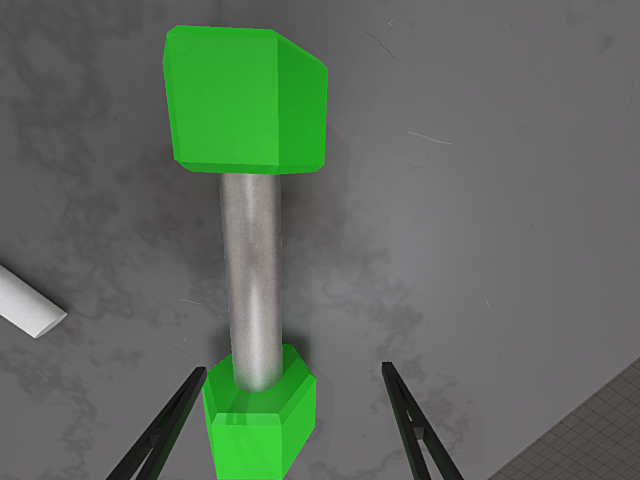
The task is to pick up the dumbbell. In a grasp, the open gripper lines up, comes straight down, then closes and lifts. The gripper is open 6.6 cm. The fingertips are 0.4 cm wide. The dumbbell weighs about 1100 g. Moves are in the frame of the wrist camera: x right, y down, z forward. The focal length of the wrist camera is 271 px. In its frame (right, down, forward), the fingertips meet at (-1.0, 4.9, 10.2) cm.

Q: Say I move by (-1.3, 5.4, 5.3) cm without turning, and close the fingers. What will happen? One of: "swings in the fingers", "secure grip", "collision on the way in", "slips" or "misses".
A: collision on the way in

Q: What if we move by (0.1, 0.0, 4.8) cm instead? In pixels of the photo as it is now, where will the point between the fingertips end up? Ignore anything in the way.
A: (304, 327)

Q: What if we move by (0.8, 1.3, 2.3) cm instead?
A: (316, 373)

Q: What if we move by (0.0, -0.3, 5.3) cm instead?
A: (303, 319)
